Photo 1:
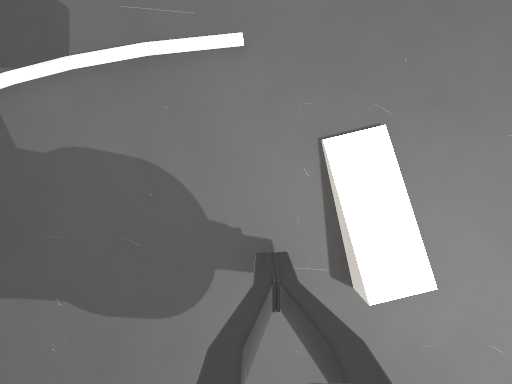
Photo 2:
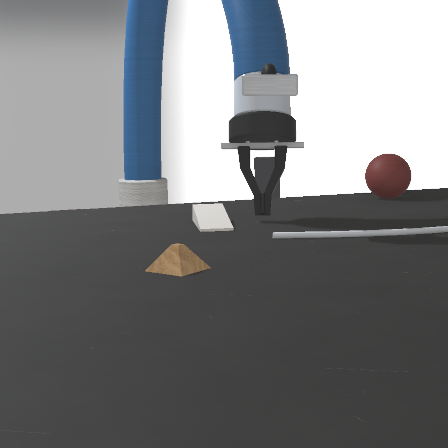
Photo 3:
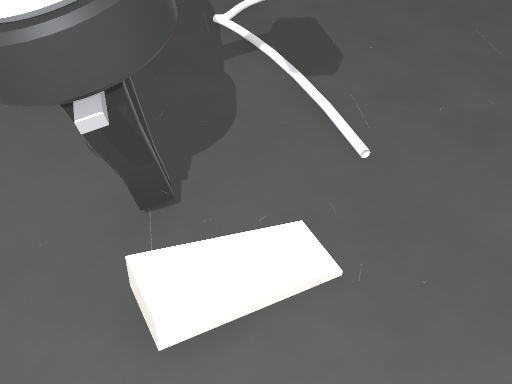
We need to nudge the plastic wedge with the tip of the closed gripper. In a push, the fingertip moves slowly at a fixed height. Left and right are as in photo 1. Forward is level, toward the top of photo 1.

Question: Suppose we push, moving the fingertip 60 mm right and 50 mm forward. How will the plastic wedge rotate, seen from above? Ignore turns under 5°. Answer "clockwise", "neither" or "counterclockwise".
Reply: clockwise

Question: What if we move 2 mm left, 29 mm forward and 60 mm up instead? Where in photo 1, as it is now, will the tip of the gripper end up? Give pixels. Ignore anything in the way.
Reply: (281, 247)

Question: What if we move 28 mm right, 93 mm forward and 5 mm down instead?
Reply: (322, 101)
